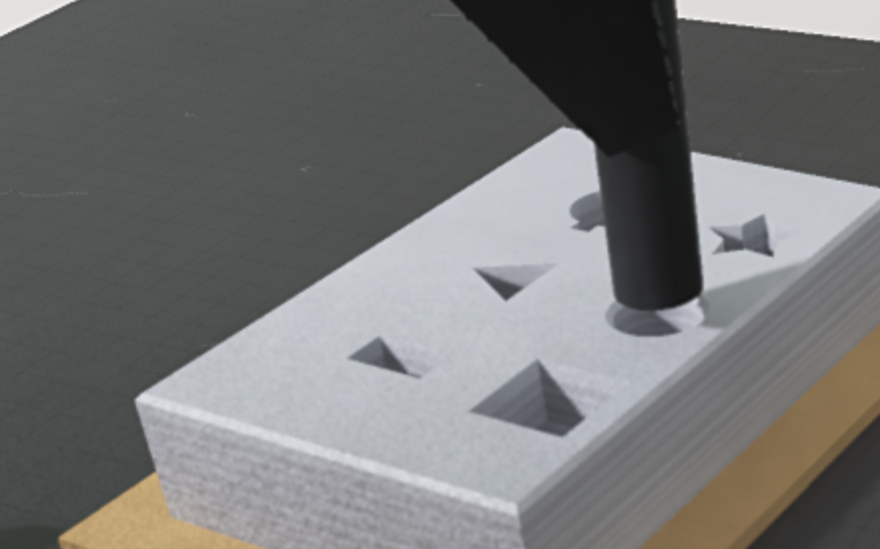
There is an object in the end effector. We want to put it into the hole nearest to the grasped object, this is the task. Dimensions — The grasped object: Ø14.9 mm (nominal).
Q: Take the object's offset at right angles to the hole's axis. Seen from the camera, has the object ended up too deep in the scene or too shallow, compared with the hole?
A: Too shallow

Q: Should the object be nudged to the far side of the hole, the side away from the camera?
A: Yes

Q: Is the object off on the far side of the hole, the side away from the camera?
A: No
